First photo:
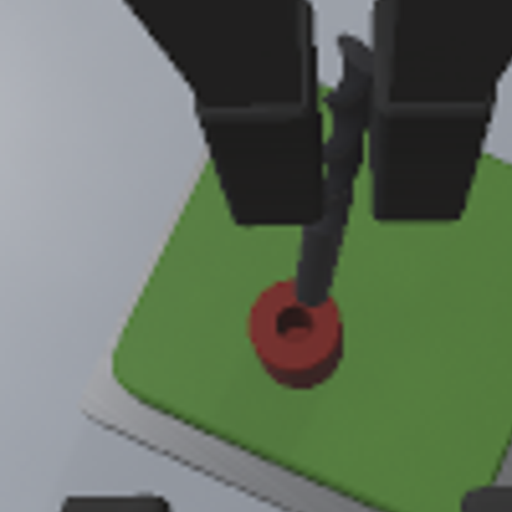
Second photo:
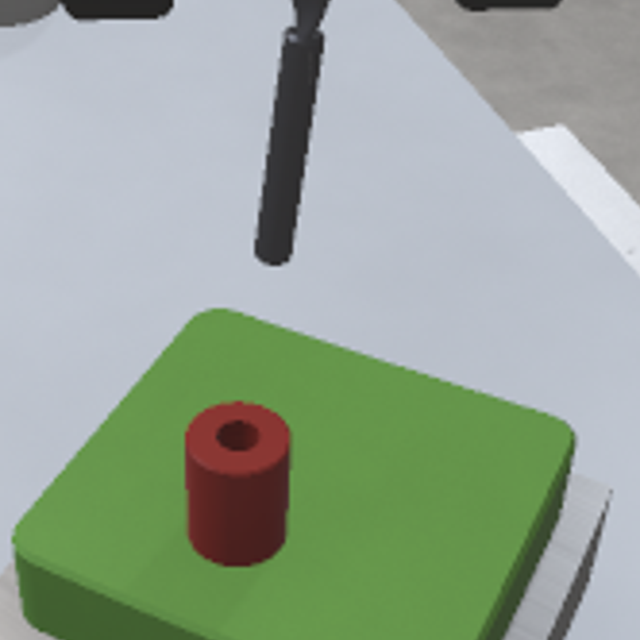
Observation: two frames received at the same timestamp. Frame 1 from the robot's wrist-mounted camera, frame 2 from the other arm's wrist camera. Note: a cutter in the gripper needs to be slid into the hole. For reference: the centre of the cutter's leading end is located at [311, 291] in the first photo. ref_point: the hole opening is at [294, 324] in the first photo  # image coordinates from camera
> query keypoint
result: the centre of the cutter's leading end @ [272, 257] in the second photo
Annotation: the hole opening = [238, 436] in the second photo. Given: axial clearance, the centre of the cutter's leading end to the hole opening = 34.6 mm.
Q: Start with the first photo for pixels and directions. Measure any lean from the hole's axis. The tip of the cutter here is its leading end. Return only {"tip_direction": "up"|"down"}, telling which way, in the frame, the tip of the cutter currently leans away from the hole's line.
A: {"tip_direction": "down"}

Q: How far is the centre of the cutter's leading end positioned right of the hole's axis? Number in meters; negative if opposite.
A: 0.0040

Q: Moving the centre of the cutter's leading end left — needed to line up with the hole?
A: yes

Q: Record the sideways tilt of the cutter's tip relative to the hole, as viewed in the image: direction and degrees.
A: Left, 5°
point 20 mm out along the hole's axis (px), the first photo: [288, 297]
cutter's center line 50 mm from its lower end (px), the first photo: [339, 153]
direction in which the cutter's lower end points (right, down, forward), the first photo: [-0.09, 0.26, 0.96]
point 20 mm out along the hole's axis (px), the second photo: [240, 330]
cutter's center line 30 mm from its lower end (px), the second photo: [302, 49]
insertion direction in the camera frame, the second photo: [-0.05, 0.85, 0.53]
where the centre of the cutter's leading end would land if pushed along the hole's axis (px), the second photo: [265, 449]
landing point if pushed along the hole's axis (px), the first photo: [319, 339]
